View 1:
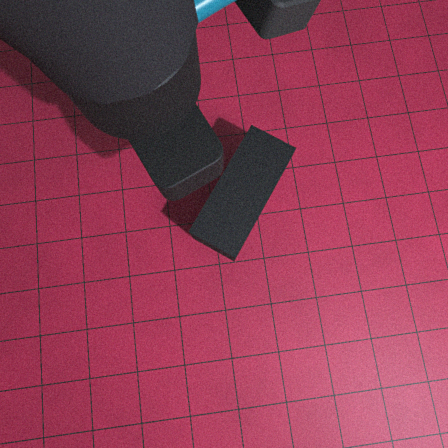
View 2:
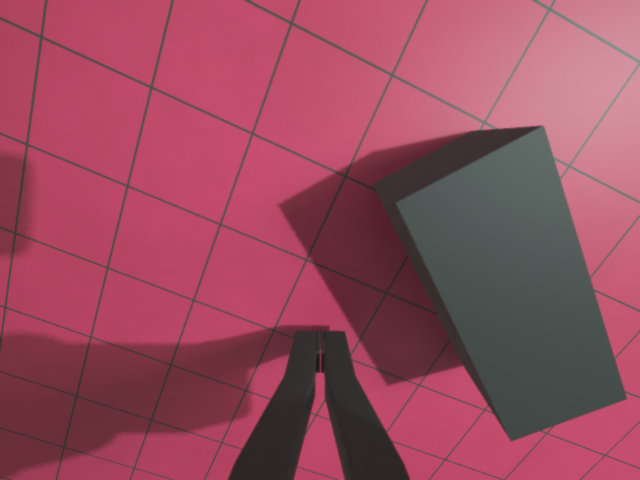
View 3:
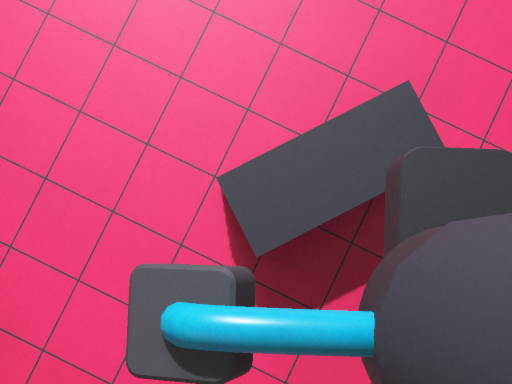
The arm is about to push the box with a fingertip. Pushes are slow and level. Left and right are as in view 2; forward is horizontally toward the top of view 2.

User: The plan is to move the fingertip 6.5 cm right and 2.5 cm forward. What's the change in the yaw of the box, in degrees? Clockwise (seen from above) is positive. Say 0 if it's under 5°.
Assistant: -27

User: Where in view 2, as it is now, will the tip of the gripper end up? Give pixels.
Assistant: (466, 292)

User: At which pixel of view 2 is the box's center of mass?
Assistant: (490, 283)

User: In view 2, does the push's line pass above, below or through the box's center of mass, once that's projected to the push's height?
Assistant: Below it

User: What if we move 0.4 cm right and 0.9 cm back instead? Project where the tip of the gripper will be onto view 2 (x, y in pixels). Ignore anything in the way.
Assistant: (329, 357)

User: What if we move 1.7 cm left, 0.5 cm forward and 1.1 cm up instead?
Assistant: (281, 347)

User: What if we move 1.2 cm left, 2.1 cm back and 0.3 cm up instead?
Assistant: (294, 382)
